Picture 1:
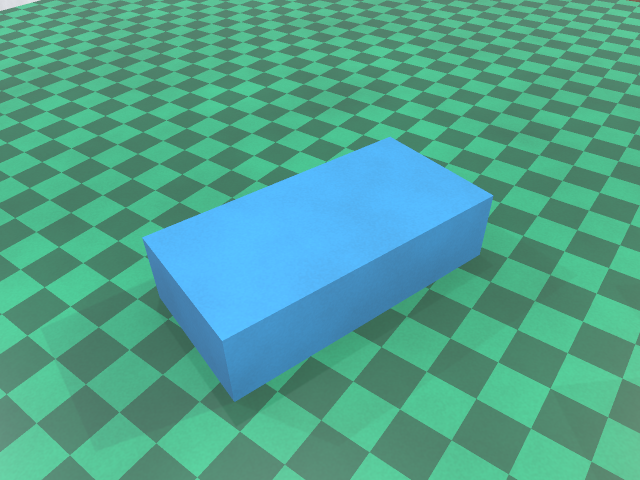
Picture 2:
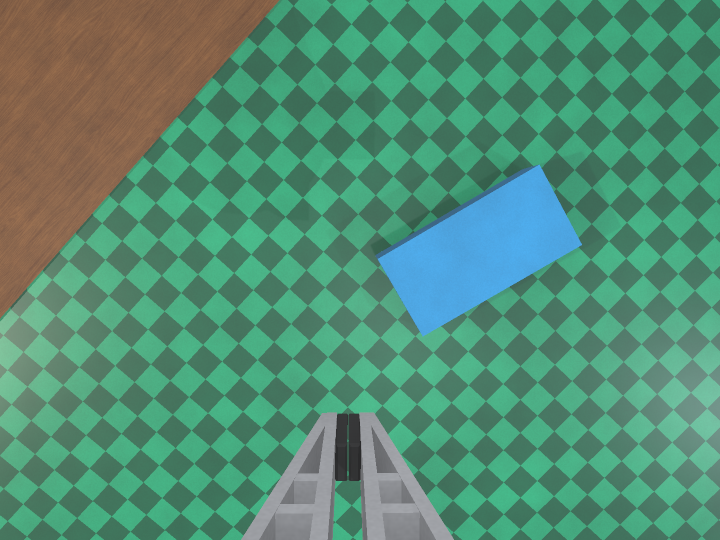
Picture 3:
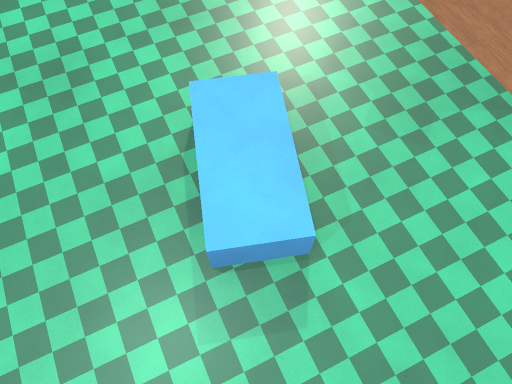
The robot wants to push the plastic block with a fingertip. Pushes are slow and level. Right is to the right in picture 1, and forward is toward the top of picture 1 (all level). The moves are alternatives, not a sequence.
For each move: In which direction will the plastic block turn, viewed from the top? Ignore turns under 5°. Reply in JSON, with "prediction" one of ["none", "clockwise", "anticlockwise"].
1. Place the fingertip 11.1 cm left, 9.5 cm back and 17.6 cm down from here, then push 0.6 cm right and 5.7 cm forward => {"prediction": "clockwise"}
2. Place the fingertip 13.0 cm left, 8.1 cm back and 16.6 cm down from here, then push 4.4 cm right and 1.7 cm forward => {"prediction": "anticlockwise"}
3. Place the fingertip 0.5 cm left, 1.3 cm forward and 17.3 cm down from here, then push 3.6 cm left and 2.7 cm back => {"prediction": "none"}
